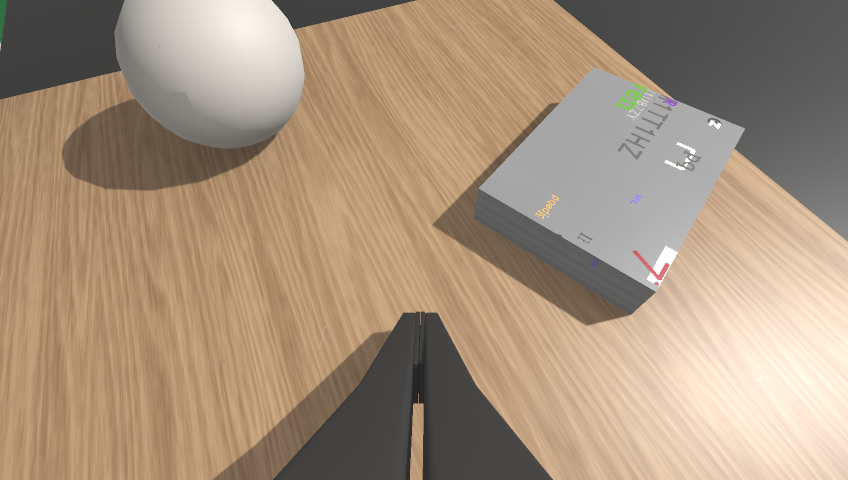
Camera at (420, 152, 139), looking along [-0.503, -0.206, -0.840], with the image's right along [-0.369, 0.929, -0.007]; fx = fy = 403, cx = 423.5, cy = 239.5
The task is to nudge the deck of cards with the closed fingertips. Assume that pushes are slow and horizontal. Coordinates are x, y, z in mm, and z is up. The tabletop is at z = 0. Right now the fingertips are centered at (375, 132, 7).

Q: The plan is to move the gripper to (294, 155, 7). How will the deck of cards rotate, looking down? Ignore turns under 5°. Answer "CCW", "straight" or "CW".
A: CW

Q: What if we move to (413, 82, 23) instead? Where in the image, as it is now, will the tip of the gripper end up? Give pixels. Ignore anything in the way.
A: (208, 362)

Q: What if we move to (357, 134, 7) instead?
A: (446, 285)
